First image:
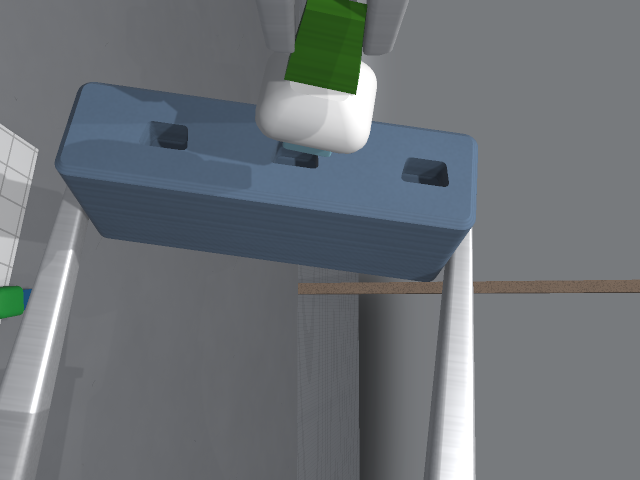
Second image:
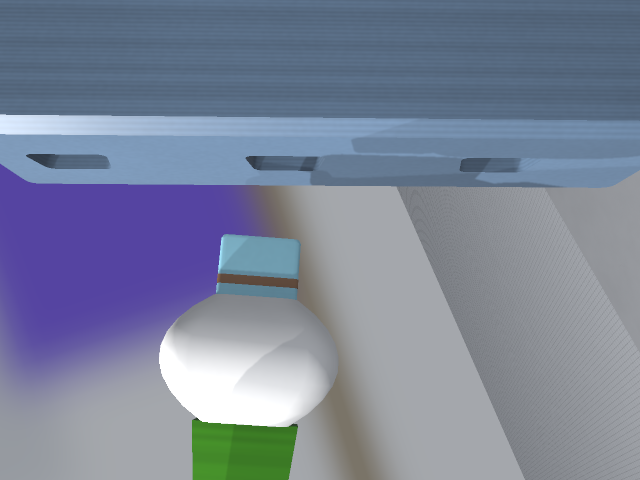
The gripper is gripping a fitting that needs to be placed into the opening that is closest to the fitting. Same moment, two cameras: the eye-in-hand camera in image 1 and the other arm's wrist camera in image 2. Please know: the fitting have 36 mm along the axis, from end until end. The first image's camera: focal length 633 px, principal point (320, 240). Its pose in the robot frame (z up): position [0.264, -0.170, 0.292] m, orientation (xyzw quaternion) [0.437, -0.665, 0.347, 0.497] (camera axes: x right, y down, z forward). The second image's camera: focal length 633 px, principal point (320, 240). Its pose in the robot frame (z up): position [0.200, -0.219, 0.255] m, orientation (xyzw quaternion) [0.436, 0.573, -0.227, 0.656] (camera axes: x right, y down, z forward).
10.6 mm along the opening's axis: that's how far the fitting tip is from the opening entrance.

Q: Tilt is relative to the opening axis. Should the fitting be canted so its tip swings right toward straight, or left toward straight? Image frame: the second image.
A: Left
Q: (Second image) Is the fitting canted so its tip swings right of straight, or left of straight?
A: Right
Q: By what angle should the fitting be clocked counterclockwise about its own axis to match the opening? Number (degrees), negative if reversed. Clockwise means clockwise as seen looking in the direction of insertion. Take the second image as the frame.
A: 2
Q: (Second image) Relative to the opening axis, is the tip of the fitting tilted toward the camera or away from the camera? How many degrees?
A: away, 1°
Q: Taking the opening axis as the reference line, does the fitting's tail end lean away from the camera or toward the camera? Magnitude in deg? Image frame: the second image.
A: toward, 1°
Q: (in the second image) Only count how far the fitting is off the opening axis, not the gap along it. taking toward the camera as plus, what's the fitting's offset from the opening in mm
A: +3.1 mm
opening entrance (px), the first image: (295, 153)
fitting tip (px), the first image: (308, 141)
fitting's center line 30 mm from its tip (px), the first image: (330, 36)
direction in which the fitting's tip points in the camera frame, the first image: [-0.12, 0.35, 0.93]
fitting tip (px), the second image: (262, 241)
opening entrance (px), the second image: (285, 163)
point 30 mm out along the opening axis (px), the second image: (282, 408)
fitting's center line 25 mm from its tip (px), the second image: (242, 463)
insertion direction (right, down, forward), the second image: [0.00, -0.98, 0.20]
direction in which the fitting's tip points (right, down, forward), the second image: [0.07, -0.97, 0.21]
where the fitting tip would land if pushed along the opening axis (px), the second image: (264, 154)
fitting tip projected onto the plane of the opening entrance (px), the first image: (305, 169)
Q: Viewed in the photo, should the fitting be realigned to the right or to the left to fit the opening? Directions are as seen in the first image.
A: Left
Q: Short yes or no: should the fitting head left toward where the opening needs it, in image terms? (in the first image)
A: Yes
